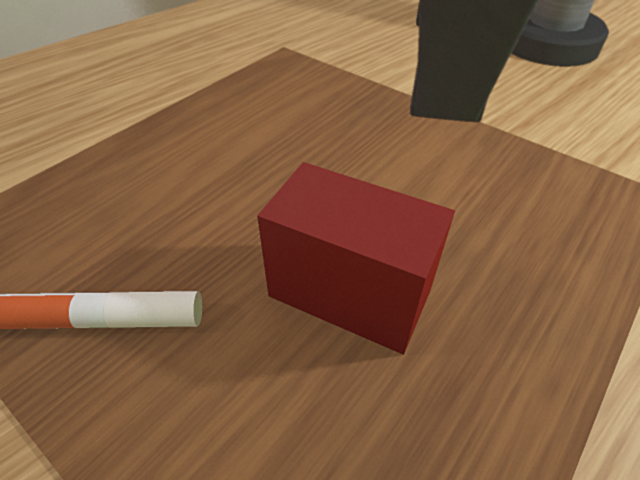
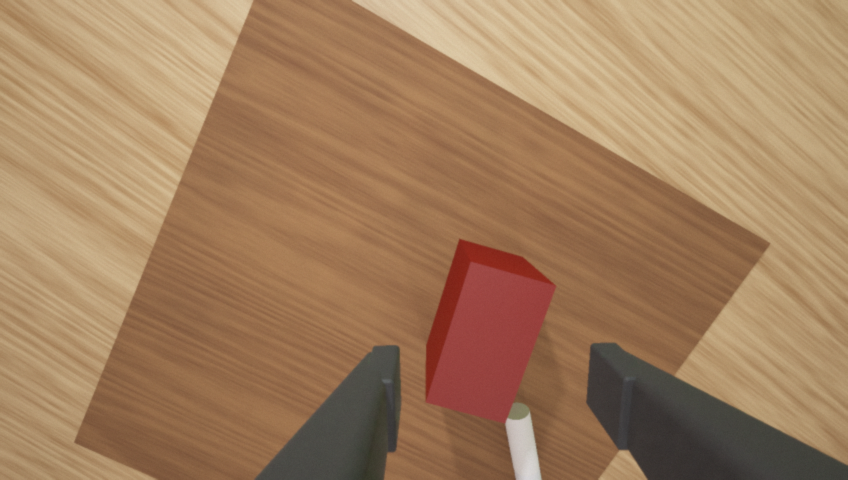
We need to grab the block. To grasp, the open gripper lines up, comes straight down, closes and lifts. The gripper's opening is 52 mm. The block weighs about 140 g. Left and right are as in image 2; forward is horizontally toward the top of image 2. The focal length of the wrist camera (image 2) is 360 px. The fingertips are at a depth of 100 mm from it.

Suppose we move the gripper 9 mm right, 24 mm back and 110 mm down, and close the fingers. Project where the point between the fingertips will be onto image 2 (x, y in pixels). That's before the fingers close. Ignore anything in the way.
(473, 308)

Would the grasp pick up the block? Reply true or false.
true
